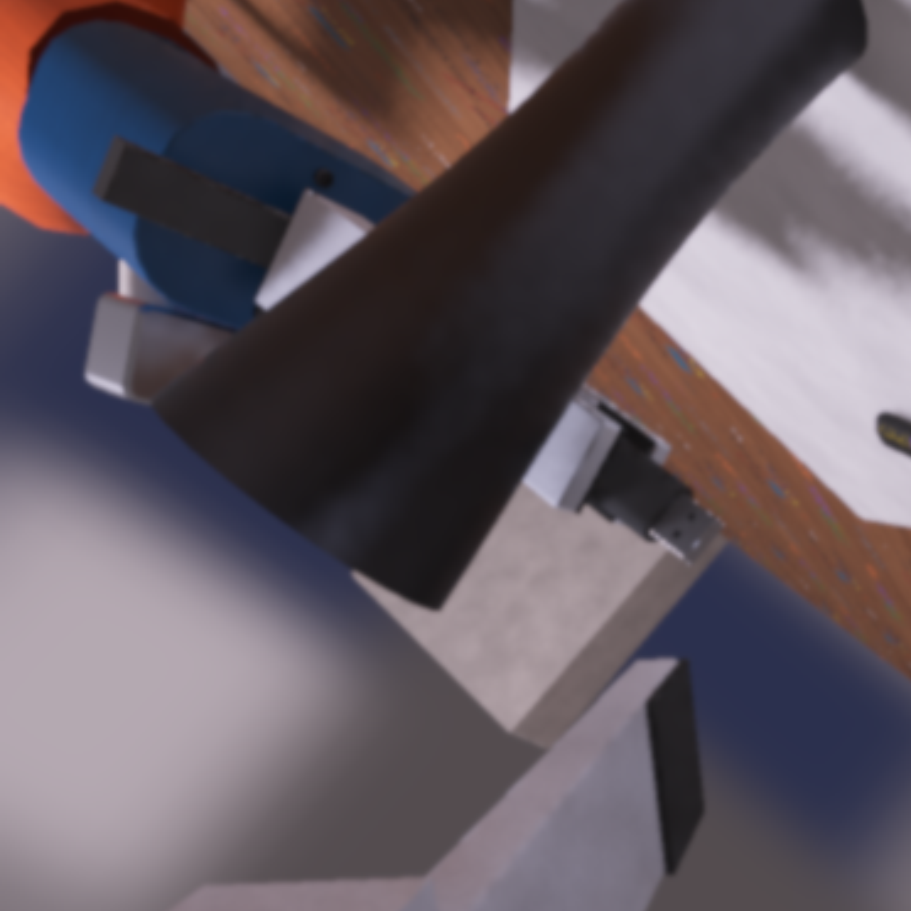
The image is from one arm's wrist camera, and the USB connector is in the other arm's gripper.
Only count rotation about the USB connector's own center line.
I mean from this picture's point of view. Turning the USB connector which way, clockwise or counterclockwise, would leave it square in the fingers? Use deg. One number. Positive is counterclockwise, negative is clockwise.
18
